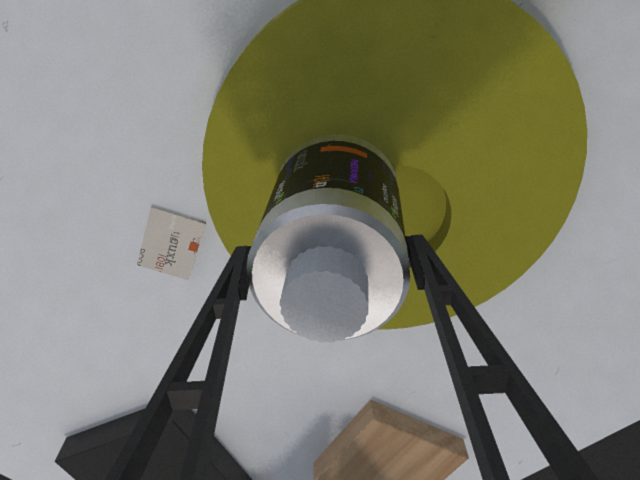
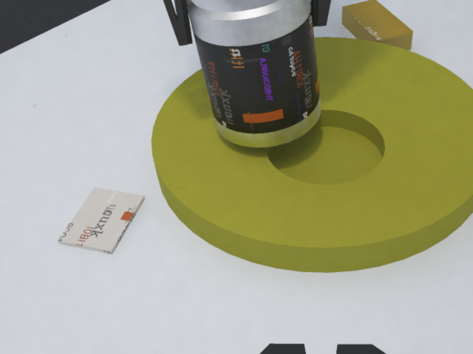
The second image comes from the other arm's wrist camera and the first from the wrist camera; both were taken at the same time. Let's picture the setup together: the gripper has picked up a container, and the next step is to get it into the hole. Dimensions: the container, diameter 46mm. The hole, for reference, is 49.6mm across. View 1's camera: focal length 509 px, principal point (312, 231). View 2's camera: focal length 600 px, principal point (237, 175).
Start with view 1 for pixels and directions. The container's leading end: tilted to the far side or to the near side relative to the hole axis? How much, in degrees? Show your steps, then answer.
If it were straight, the container would be seen about 25° from end-on
It's seen about 24° from end-on
Its tail end leans 25 - 24 = 1° to the near side, so its leading end points to the far side
Answer: Far side, 1°
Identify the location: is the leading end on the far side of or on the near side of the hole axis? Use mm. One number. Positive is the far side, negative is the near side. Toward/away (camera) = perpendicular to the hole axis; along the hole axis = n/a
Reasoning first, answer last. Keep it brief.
View 1: leading end at (337, 190), hole at (390, 221)
View 2: leading end at (268, 117), hole at (324, 144)
Let g be the gap along the axis, d the offset away from view 1's camera, and s the offset to the right in view 1
s ≈ -18.1 mm
In view 1 it looks -16.6 mm out along the axis: 0.5 g + 0.86 d + 0.08 s = -16.6
In view 2 it looks 11.7 mm out along the axis: 0.77 g - 0.59 d + 0.24 s = 11.7
Solving: g = 5.1 mm, d = -20.6 mm
Answer: -20.6
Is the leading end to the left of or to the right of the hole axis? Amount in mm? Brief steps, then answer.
Leading end at (337, 190), hole at (390, 221)
Gap along the axis ≈ 5.1 mm
Pushed straight in, it lands at (336, 185)
Its miss has a component of 45.6 px left
Scale that way ≈ 2.52 px/mm
Offset = 45.6 / 2.52 = 18.1 mm
Answer: Left, 18.1 mm
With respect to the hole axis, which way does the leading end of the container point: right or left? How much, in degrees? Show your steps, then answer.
Leading end at (337, 190)
50 mm back along its center line: (329, 260)
If it were straight, that would be at (343, 262)
The difference has a component of 13.8 px left
At about 3.36 px/mm, that's 13.8 / 3.36 = 4.1 mm
Its tail end leans asin(4.1 / 50) = 5° that way, so its leading end points right
Answer: Right, 5°
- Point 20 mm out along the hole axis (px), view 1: (396, 247)
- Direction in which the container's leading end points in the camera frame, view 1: [0.09, -0.48, 0.87]
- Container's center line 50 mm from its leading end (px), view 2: (250, 12)
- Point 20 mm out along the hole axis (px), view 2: (325, 105)
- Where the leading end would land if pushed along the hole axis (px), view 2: (268, 126)
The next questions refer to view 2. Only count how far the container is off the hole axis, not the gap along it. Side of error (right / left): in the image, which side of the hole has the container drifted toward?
Left
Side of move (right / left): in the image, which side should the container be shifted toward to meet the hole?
Right
